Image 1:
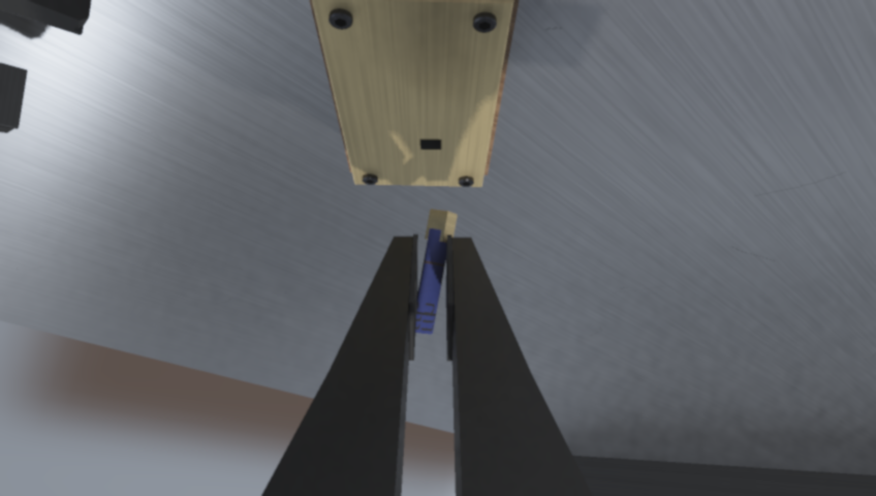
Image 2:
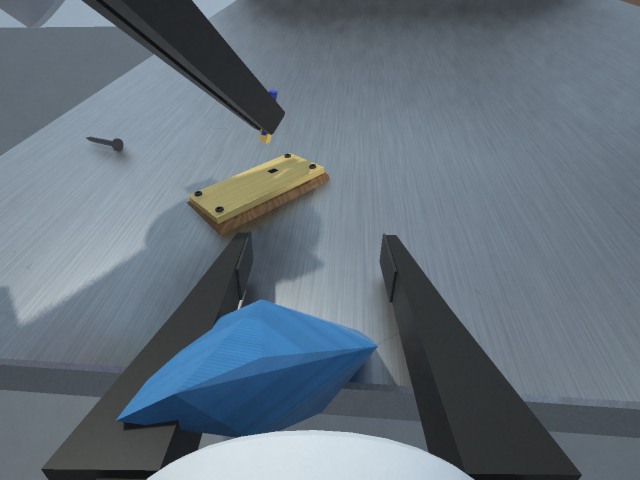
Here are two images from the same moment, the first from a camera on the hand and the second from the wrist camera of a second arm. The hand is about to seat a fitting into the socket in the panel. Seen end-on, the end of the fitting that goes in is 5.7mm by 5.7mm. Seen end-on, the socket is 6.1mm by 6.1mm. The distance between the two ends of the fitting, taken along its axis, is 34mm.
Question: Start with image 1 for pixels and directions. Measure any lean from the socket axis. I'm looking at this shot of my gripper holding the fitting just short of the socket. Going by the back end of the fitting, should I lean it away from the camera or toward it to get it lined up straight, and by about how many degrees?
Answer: Toward the camera, 18°

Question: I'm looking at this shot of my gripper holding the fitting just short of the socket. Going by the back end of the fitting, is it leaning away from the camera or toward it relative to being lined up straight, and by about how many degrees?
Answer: Away from the camera, 18°

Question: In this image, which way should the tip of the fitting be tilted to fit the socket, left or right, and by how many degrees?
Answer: Left, 9 degrees

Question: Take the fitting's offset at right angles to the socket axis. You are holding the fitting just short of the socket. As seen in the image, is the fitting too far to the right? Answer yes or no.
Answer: Yes
